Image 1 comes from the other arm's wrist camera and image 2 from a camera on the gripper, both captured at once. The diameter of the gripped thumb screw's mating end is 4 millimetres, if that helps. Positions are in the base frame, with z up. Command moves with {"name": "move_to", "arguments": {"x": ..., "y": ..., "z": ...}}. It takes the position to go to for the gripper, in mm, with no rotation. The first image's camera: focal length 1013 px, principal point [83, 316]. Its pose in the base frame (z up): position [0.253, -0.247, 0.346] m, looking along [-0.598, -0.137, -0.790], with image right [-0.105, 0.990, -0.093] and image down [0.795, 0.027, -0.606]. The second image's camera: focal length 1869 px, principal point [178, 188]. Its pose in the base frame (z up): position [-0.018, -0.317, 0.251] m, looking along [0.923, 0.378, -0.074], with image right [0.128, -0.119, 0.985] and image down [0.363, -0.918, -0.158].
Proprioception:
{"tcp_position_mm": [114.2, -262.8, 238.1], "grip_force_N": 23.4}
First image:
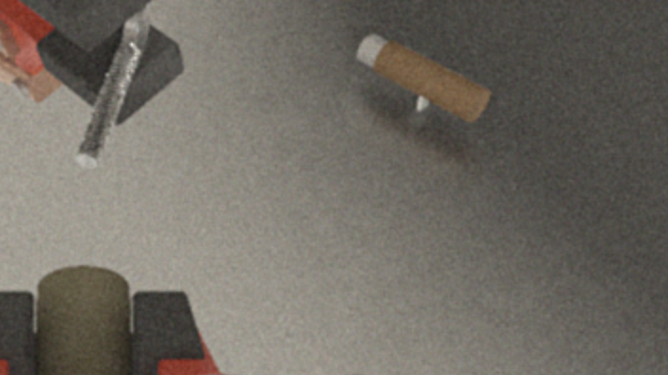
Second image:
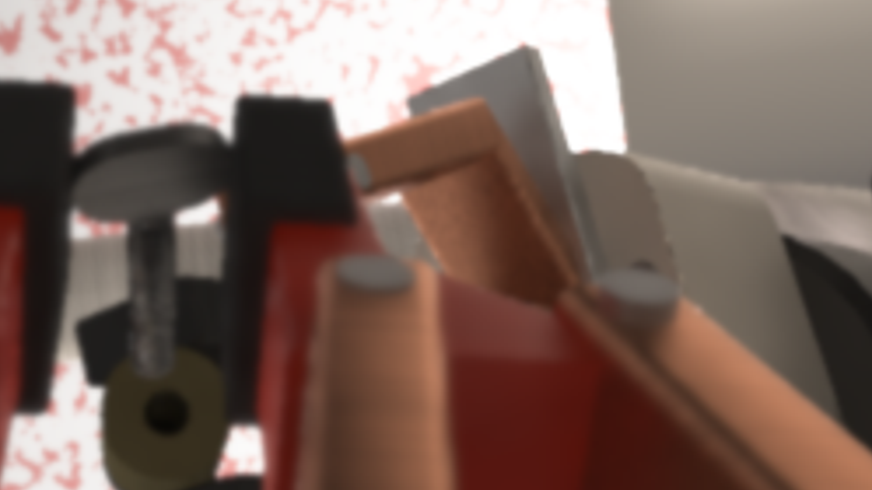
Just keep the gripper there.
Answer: {"name": "move_to", "arguments": {"x": 114.2, "y": -262.8, "z": 238.1}}
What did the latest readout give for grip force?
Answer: 23.4 N
